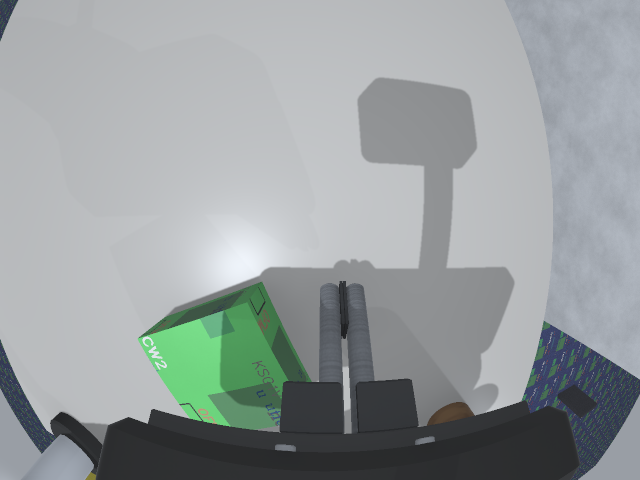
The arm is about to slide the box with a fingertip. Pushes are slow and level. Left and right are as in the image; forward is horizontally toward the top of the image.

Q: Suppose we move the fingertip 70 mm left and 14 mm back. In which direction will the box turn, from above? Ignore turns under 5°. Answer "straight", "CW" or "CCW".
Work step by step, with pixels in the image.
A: The push goes from (341, 289) to (190, 313).
In the image, it goes mostly left.
The center of mass is at (228, 367).
The push's line passes above the center of mass.
Pushing left, above the center of mass, turns it counterclockwise.
Answer: CCW
